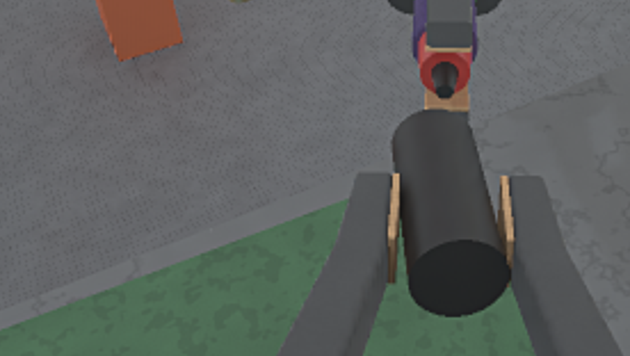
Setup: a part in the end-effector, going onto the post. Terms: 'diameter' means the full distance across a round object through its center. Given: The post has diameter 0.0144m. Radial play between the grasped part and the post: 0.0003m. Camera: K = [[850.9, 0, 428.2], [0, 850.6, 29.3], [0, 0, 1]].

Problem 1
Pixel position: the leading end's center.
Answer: (432, 142)
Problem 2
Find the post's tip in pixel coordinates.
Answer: (445, 92)
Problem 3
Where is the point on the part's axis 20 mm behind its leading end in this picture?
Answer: (444, 201)
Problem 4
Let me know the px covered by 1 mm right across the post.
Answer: 4.0
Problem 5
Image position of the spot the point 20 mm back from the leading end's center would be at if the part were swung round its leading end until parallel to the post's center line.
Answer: (431, 201)
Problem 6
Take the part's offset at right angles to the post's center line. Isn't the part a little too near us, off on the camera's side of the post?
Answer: Yes
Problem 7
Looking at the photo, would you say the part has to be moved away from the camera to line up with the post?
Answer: Yes
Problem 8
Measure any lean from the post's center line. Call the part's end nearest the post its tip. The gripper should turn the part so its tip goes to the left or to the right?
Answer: So the tip goes to the right.
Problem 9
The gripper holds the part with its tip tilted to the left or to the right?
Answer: The tip is tilted to the left.
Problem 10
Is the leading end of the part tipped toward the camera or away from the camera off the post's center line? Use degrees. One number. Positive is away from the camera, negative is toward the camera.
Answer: -0.2
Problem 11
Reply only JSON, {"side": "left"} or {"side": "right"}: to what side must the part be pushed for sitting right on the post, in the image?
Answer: {"side": "right"}
